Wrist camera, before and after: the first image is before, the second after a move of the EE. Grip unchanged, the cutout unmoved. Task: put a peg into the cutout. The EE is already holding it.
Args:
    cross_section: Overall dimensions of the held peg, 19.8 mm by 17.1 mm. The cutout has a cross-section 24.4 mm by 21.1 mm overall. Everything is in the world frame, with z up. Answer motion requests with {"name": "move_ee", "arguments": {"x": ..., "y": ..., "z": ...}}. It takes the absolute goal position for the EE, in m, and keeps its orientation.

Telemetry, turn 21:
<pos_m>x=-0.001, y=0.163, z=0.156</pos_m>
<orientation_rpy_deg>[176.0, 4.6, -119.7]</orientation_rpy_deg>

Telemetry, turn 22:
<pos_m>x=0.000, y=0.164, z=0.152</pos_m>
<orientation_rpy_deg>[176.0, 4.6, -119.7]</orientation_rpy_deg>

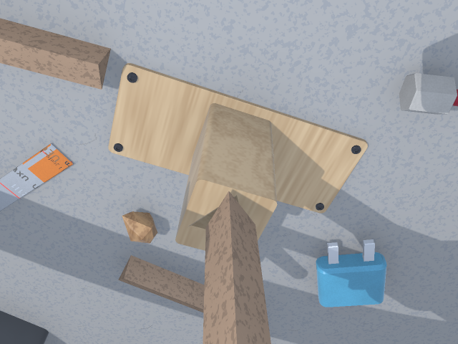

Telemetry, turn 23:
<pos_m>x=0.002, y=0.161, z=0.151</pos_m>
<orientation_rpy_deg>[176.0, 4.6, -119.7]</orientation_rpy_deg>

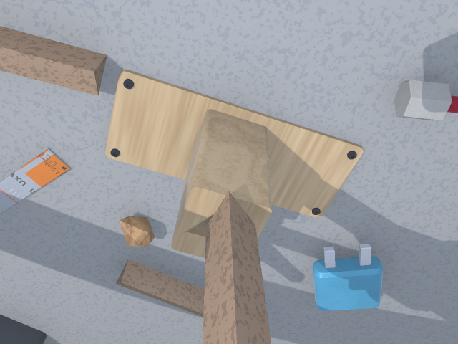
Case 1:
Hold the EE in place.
{"name": "move_ee", "arguments": {"x": 0.002, "y": 0.161, "z": 0.151}}

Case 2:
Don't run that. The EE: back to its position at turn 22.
{"name": "move_ee", "arguments": {"x": 0.000, "y": 0.164, "z": 0.152}}
